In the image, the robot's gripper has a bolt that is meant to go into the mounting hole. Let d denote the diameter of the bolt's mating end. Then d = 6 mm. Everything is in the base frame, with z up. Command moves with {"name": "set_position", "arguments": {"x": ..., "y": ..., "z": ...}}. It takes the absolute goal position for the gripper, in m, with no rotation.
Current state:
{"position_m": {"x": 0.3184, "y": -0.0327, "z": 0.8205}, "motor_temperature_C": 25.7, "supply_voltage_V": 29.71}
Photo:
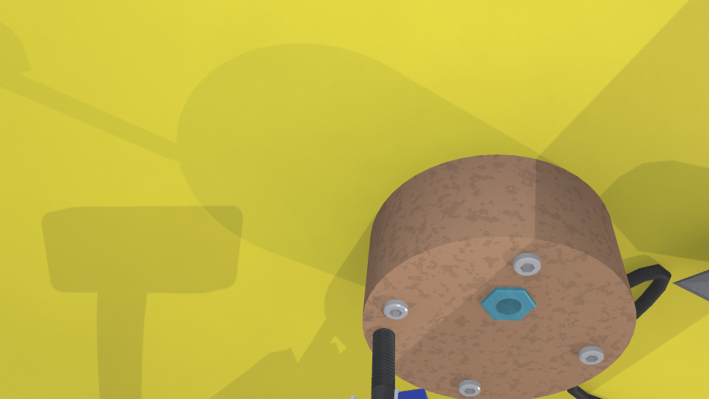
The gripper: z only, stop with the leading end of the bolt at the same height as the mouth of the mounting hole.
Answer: {"name": "set_position", "arguments": {"x": 0.3184, "y": -0.0327, "z": 0.8184}}
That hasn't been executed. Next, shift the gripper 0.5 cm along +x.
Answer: {"name": "set_position", "arguments": {"x": 0.3234, "y": -0.0327, "z": 0.8205}}
